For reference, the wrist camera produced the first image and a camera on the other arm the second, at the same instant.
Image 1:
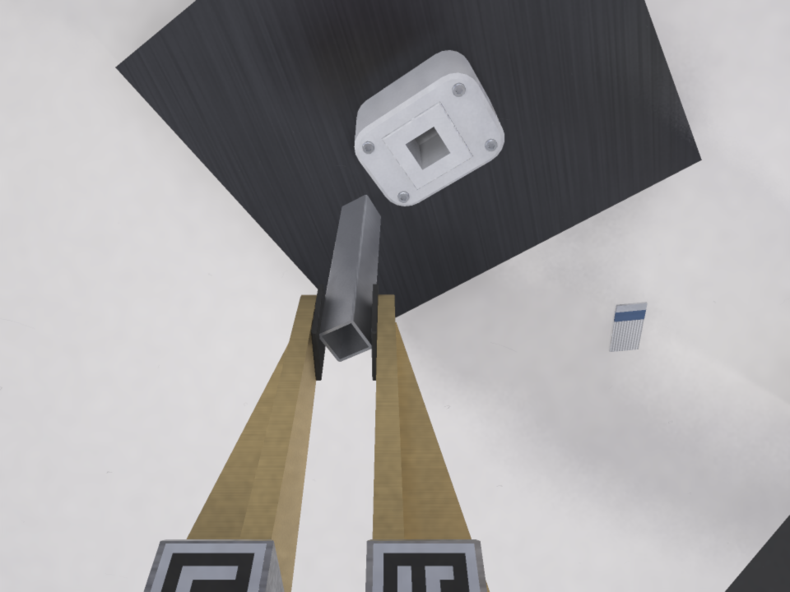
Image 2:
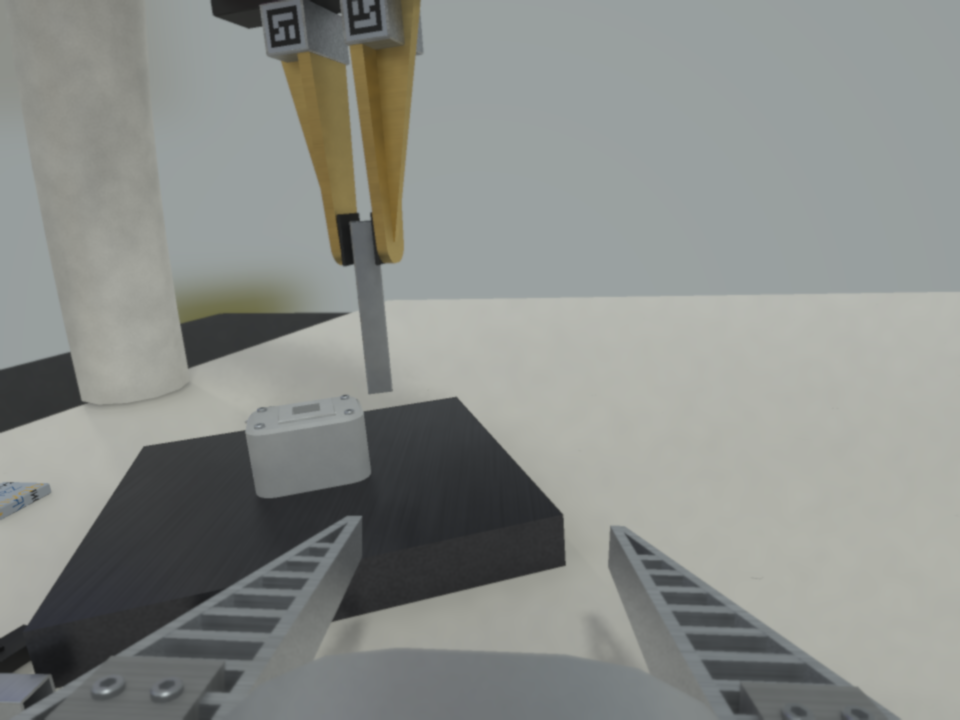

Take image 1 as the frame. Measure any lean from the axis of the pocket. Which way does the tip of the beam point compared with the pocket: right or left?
Right

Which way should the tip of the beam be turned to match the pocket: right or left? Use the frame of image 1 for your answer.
Left

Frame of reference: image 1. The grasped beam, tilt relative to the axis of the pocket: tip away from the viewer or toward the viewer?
away

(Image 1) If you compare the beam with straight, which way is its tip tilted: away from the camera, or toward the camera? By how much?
Away from the camera, 2 degrees

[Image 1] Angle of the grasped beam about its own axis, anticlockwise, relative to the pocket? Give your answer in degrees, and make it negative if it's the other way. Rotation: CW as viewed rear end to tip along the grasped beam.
-4

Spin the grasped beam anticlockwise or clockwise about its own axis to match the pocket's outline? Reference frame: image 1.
anticlockwise

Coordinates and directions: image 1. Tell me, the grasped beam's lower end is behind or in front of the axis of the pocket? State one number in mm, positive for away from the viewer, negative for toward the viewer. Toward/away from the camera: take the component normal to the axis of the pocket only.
20.7

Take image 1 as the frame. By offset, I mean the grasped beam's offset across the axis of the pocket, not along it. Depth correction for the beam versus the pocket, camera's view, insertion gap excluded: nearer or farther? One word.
nearer

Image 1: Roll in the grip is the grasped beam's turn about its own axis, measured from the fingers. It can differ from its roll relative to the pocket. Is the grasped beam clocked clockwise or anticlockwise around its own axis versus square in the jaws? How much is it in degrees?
29° anticlockwise

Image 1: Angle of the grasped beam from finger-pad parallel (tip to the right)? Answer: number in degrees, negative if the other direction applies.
1
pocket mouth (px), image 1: (428, 148)
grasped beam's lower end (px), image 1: (361, 212)
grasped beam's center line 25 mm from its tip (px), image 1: (356, 250)
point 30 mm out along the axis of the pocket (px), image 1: (435, 192)
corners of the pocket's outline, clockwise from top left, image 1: (405, 144), (433, 126), (450, 153), (422, 170)
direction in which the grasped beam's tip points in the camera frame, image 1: [0.02, -0.58, 0.82]
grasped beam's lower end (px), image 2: (379, 389)
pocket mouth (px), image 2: (306, 408)
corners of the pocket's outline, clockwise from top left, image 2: (292, 407), (319, 402), (320, 410), (292, 414)
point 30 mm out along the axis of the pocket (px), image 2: (295, 334)
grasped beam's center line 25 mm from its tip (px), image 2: (373, 330)
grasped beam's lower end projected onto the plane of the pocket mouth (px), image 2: (380, 392)
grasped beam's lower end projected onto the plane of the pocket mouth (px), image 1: (361, 210)
